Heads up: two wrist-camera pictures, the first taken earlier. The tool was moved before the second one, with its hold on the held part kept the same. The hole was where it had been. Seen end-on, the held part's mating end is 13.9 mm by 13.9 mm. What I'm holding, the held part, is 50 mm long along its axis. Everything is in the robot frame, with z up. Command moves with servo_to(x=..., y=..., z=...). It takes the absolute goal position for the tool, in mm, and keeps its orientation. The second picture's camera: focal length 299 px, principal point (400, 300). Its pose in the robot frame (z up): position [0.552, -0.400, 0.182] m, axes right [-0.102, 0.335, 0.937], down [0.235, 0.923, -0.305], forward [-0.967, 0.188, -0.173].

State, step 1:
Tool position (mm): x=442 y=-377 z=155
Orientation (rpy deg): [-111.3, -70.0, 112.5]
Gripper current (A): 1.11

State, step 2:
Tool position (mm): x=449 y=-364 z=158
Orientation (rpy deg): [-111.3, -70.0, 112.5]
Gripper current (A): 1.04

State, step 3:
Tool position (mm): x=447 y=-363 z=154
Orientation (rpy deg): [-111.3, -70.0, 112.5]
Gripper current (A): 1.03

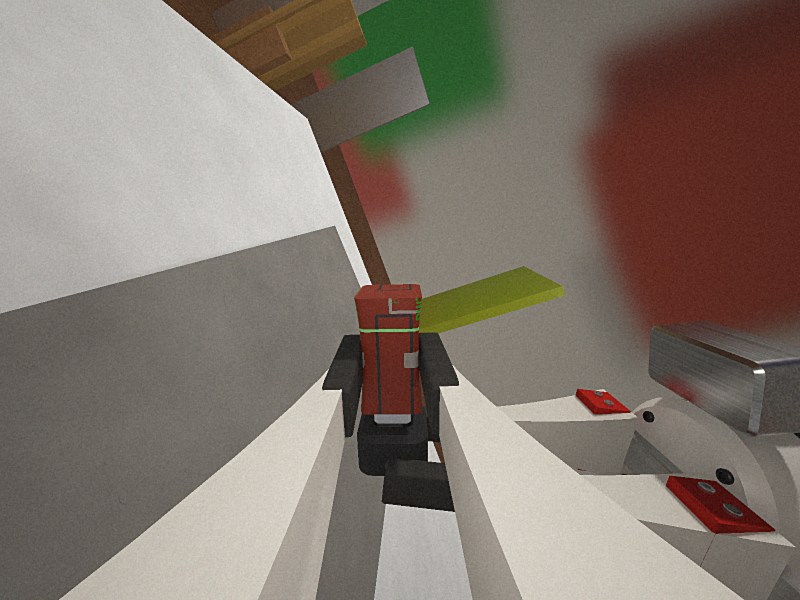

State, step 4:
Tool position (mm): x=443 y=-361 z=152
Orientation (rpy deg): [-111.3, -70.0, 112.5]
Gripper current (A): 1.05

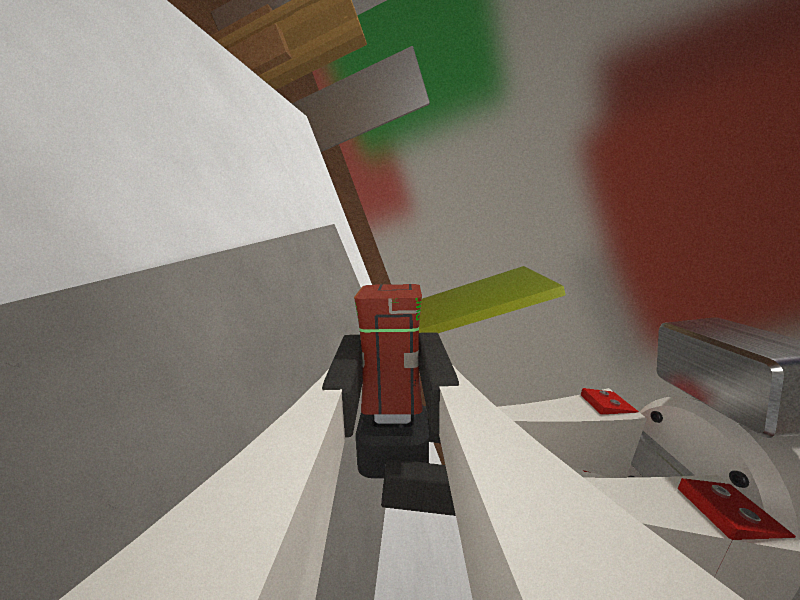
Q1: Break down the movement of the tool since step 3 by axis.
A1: x=-4 y=2 z=-2

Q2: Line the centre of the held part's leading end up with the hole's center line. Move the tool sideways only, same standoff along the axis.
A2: servo_to(x=443, y=-361, z=152)

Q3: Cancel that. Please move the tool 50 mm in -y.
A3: servo_to(x=443, y=-411, z=152)
